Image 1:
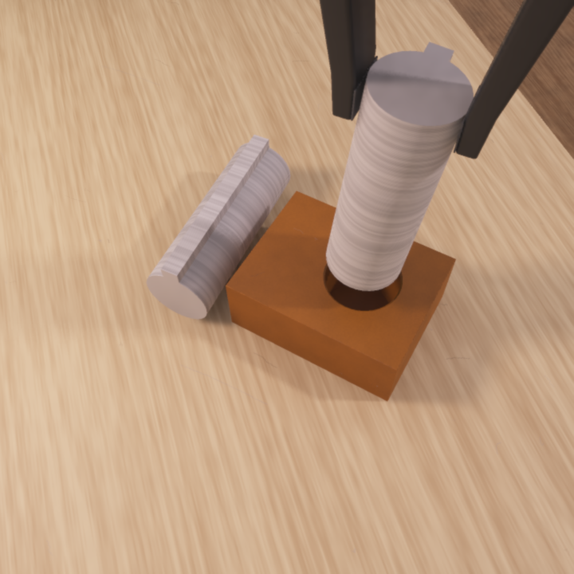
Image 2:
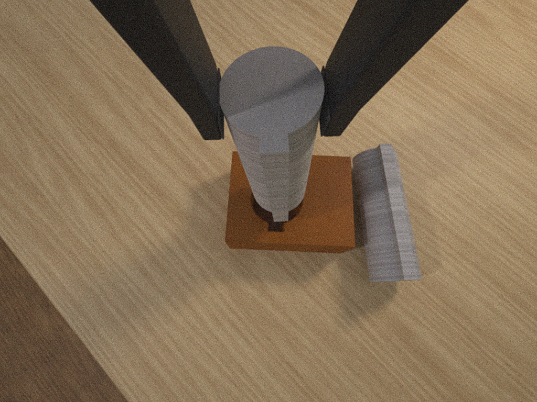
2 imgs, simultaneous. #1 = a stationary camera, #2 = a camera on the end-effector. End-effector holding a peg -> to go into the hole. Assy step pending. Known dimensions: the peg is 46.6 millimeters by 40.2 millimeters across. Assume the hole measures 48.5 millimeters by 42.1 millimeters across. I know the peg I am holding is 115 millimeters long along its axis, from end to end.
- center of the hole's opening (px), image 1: [362, 277]
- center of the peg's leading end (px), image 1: [364, 257]
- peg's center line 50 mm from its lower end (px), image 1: [383, 197]
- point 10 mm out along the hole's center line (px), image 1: [364, 267]
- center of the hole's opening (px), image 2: [276, 198]
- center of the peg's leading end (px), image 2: [278, 187]
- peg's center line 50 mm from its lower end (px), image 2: [276, 160]
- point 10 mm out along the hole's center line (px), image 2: [277, 194]
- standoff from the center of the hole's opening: 21.2 mm
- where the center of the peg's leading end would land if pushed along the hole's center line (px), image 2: [277, 196]
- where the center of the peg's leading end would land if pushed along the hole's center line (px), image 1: [360, 280]
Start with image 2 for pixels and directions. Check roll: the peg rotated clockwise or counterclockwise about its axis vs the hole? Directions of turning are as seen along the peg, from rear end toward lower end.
counterclockwise
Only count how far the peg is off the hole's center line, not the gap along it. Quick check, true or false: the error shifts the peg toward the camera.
False
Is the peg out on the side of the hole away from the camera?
Yes
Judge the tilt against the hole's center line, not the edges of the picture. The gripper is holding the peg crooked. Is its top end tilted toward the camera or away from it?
toward
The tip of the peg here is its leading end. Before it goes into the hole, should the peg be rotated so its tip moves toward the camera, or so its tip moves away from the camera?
It should be rotated so its tip moves toward the camera.
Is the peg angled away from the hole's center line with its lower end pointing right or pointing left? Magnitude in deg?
right, 5.0 degrees
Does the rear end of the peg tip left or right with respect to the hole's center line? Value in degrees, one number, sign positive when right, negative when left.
-5.0
